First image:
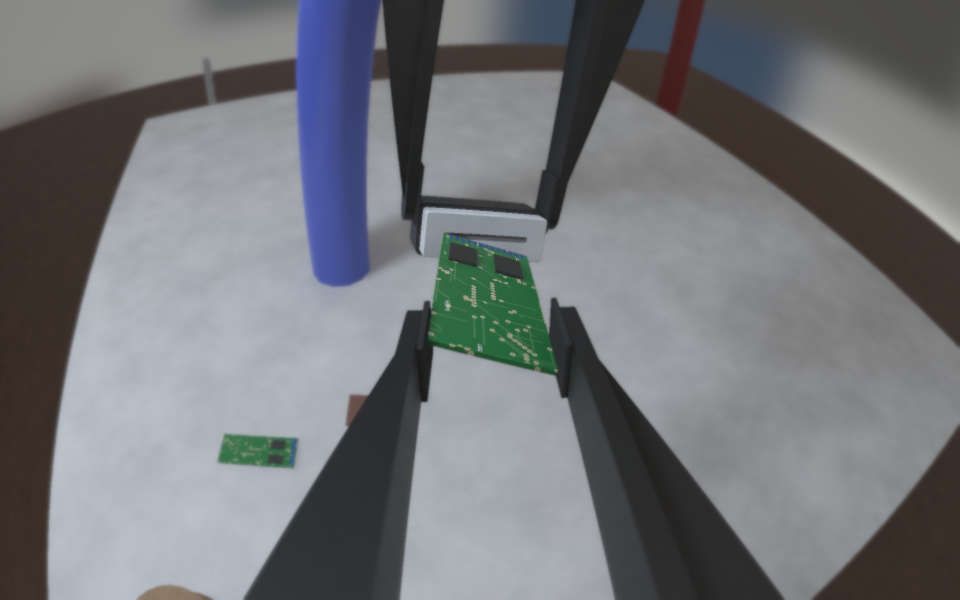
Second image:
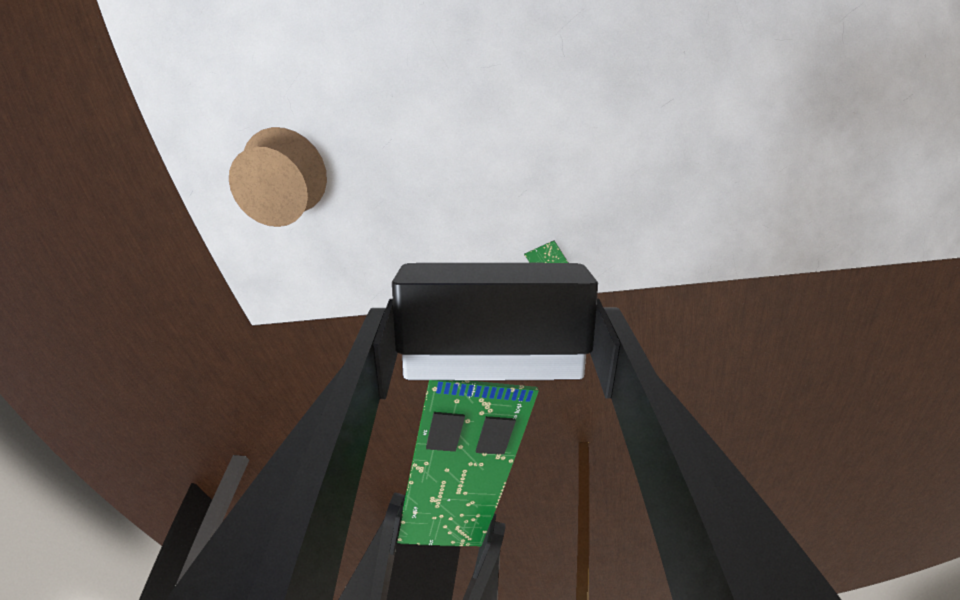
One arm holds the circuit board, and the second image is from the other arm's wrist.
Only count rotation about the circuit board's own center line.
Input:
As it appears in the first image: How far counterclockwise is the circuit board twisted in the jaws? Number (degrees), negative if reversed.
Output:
-18
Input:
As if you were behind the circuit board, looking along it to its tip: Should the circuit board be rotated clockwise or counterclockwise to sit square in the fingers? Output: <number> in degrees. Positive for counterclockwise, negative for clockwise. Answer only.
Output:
18
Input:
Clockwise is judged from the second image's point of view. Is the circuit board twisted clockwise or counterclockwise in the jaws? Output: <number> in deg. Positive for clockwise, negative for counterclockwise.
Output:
-18
